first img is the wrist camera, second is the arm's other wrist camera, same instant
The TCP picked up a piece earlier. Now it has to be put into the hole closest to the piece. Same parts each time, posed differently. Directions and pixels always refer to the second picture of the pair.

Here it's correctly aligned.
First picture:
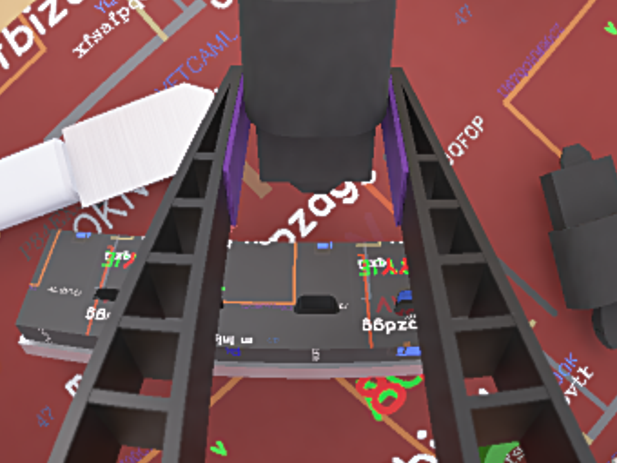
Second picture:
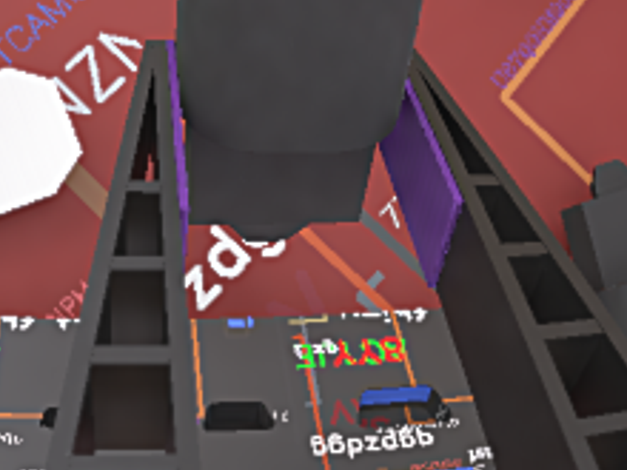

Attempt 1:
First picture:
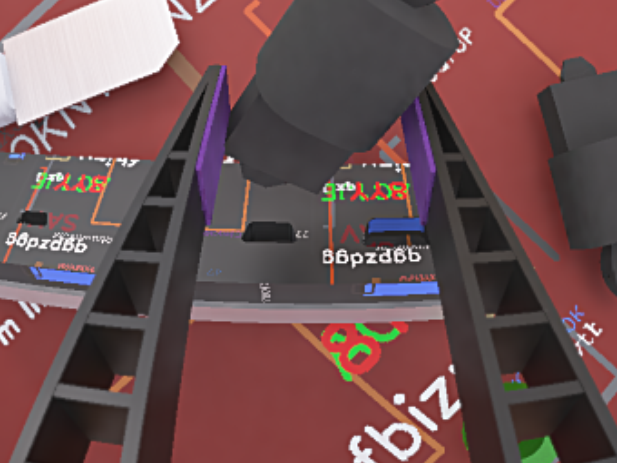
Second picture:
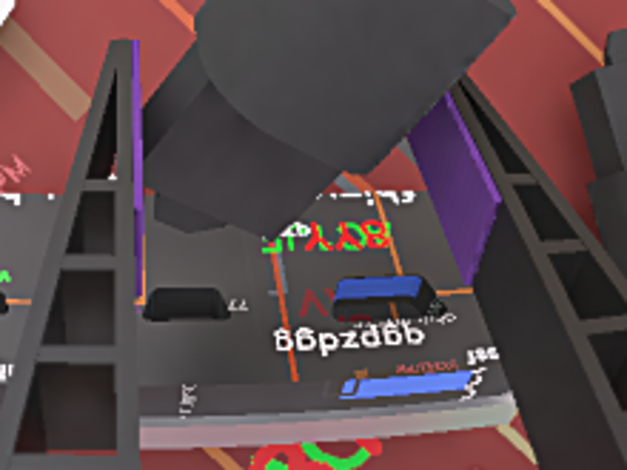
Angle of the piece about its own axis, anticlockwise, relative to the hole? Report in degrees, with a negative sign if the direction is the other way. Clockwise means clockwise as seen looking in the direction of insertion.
2
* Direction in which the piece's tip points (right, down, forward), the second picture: [-0.58, 0.73, 0.38]
